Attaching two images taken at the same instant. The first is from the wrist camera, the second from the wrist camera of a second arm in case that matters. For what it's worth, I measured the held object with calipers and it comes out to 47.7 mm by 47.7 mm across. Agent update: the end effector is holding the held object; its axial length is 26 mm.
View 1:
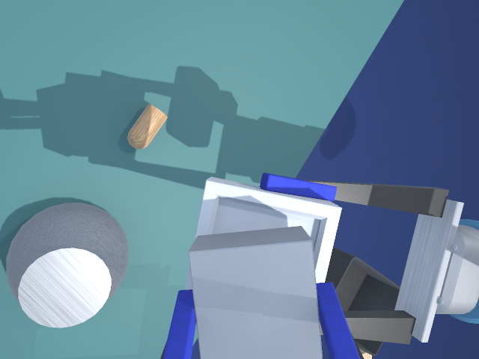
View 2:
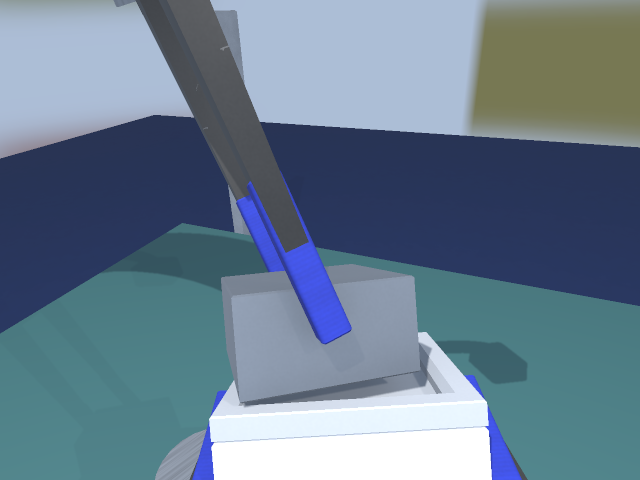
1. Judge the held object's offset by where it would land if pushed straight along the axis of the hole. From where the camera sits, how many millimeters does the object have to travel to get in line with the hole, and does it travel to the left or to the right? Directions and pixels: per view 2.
9 mm, to the right
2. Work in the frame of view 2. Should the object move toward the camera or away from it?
toward
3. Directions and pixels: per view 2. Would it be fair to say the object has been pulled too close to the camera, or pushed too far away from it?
pushed
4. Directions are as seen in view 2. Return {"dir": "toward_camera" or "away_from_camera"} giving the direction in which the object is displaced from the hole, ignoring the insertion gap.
{"dir": "away_from_camera"}
